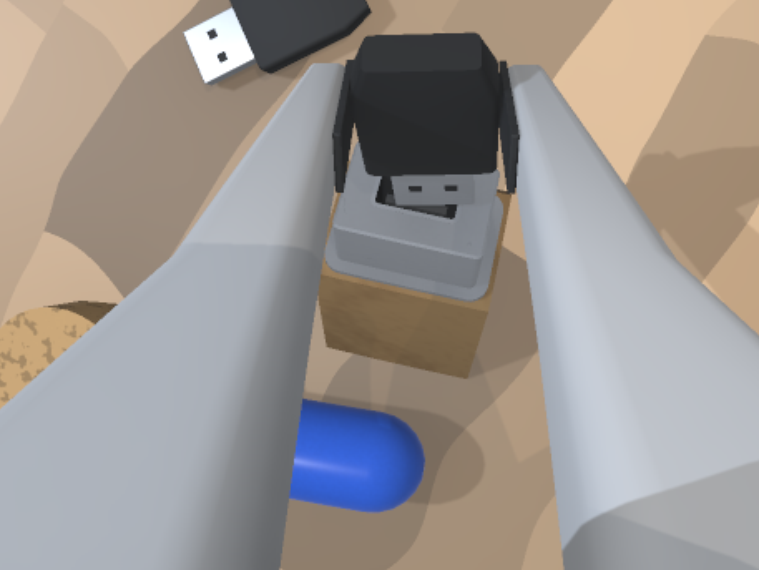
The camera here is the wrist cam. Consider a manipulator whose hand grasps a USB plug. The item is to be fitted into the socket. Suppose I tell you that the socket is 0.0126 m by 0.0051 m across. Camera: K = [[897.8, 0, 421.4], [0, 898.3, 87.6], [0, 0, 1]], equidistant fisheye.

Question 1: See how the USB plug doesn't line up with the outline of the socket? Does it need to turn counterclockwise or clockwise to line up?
clockwise
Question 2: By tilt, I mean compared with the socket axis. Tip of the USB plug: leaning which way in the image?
Right
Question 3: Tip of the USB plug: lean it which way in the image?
Left
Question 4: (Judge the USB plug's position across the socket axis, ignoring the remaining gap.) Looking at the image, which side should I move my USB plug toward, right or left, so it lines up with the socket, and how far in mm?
Left, 3 mm
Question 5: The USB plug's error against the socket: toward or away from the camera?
Away
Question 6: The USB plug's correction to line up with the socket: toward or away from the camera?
Toward
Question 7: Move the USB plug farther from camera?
No
